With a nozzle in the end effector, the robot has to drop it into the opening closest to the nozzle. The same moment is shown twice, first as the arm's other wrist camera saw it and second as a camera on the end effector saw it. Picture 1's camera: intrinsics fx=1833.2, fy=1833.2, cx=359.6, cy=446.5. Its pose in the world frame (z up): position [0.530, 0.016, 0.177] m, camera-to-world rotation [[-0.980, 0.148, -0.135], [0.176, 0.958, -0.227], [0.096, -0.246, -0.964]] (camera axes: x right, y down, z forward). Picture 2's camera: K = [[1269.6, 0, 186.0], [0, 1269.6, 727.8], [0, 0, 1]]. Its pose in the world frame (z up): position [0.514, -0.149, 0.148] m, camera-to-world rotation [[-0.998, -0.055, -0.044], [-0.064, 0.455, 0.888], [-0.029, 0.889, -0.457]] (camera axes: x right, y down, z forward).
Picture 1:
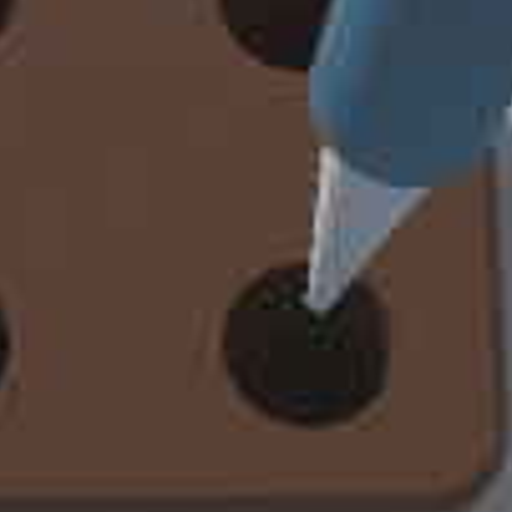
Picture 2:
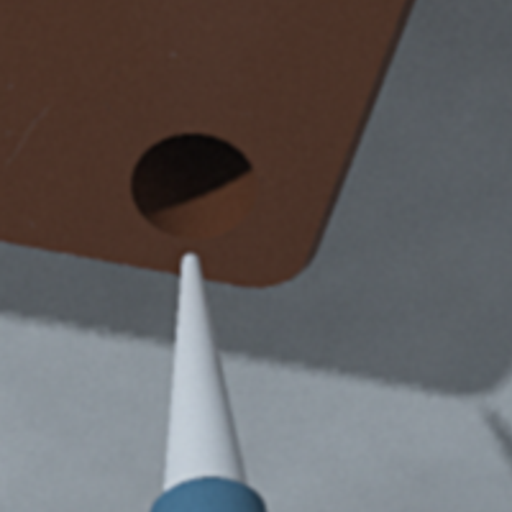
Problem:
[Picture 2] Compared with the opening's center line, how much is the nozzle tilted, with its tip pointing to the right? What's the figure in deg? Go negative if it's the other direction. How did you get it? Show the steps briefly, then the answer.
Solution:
Tip at (190, 260)
30 mm back along its center line: (203, 446)
If it were straight, that would be at (183, 448)
The difference has a component of 19.9 px to the right
At about 8.68 px/mm, that's 19.9 / 8.68 = 2.3 mm
Its rear end leans asin(2.3 / 30) = 4° that way, so its tip points to the left
Answer: -4
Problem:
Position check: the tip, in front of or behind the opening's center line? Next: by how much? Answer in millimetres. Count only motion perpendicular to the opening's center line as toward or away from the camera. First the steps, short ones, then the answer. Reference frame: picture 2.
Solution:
Picture 2: tip at (190, 260), opening at (193, 188)
Picture 1: tip at (318, 300), opening at (309, 343)
Let g be the gap along the axis, d the offset away from picture 2's camera, and s the offset to the right in picture 2
s ≈ -0.1 mm
In picture 2 it looks 8.4 mm out along the axis: 0.64 g + 0.77 d = 8.4
In picture 1 it looks 3.9 mm out along the axis: 0.31 g - 0.87 d + 0.39 s = 3.9
Solving: g = 13.0 mm, d = 0.1 mm
Answer: 0.1 mm behind
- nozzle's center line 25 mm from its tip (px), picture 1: (367, 186)
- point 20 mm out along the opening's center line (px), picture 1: (325, 273)
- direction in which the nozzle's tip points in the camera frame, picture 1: [-0.17, 0.27, 0.95]
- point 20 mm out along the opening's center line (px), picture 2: (189, 300)
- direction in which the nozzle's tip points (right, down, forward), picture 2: [-0.05, -0.88, 0.46]
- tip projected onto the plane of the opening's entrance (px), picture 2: (193, 189)
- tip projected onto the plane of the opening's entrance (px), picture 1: (308, 345)
